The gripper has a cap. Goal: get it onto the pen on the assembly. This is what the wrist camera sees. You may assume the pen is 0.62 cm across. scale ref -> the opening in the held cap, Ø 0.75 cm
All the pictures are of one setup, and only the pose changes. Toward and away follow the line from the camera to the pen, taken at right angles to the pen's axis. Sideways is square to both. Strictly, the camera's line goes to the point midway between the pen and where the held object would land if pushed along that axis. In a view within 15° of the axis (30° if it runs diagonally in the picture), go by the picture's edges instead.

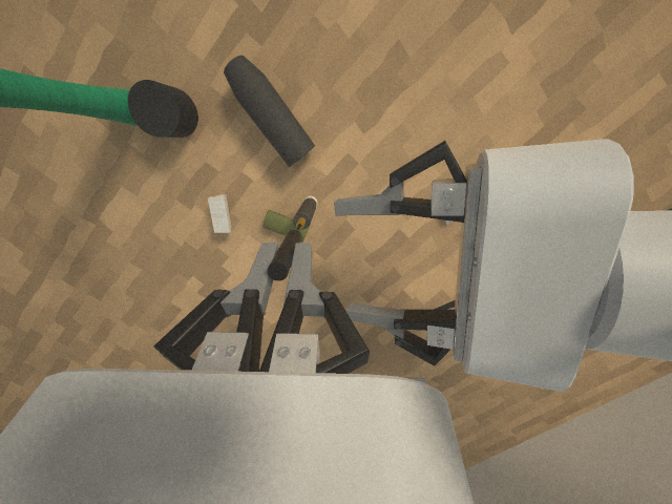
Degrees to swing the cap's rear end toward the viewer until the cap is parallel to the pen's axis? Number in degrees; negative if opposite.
0
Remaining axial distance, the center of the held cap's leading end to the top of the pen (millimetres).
17.7 mm

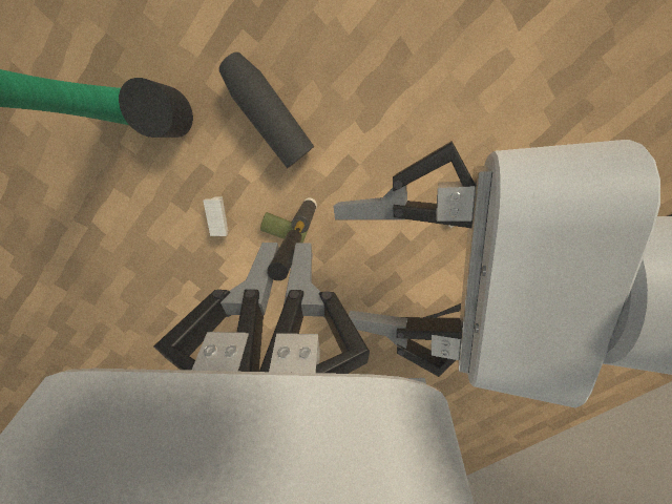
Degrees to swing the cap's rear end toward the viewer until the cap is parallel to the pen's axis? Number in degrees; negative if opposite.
0
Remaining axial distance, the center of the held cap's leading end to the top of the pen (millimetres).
8.6 mm

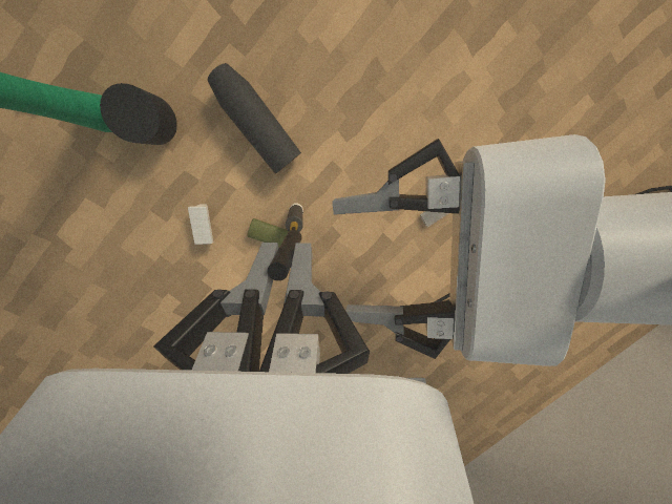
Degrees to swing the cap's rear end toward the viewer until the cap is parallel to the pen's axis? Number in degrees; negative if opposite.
5
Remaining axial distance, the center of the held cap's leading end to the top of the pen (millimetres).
Unclear from this far: about 0 to 20 mm. A closer look would help.

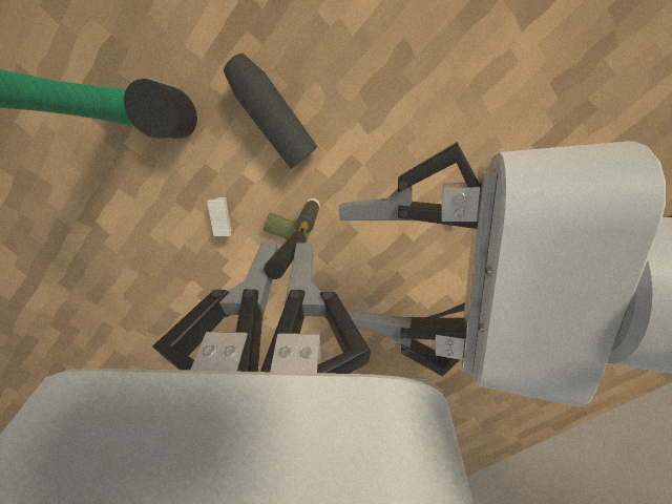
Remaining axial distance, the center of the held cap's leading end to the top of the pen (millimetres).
9.7 mm

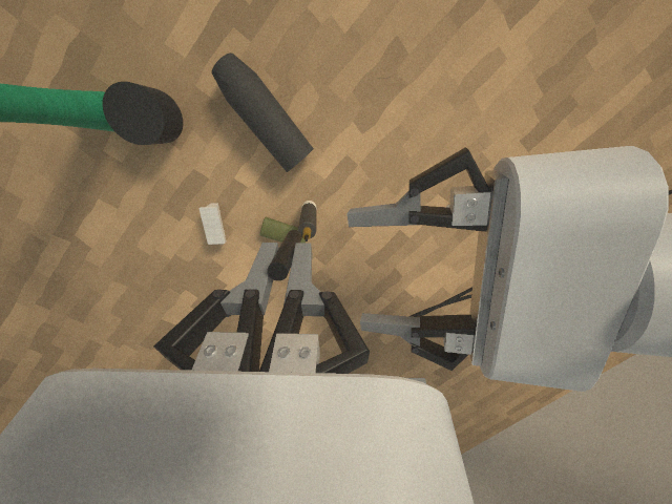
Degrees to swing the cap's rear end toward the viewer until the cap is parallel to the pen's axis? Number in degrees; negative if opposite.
-1
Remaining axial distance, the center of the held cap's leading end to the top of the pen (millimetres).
4.3 mm
